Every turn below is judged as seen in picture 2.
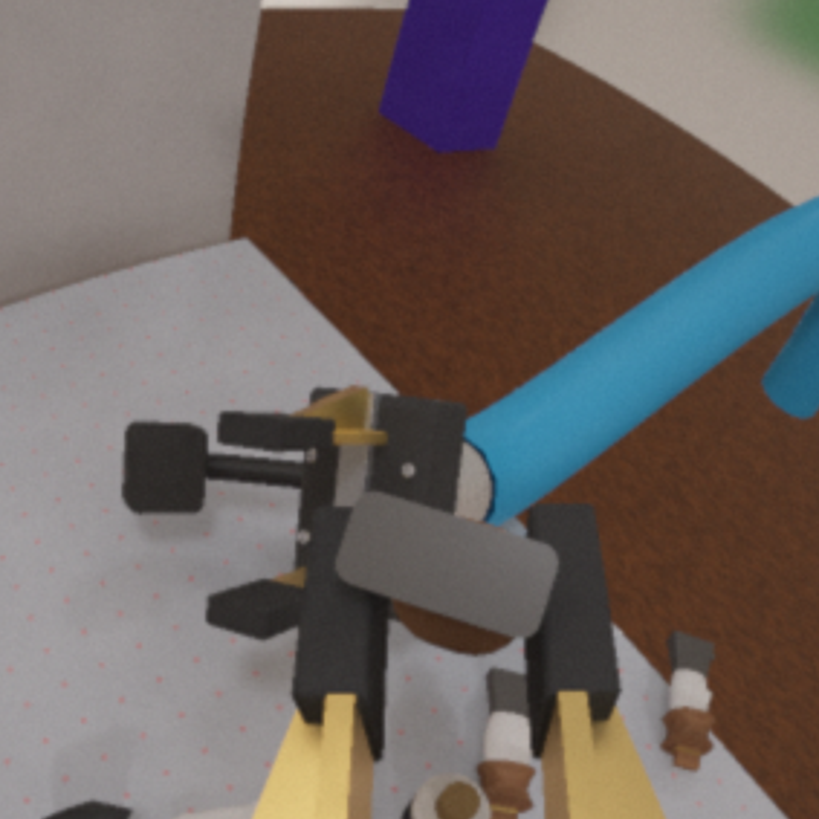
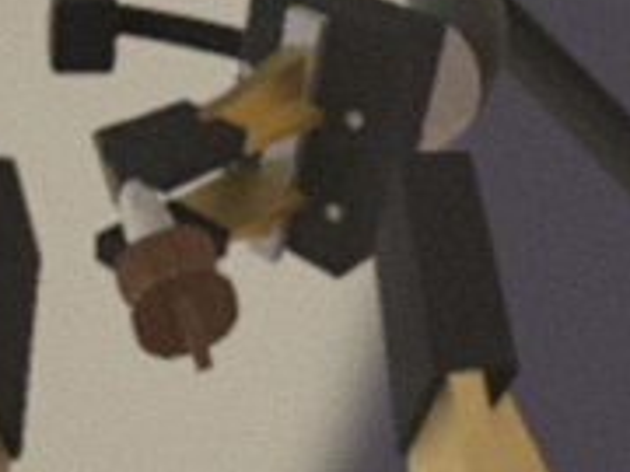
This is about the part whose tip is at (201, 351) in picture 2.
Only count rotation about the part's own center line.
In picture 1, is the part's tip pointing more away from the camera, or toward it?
away

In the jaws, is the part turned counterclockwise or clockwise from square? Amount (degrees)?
counterclockwise, 19 degrees
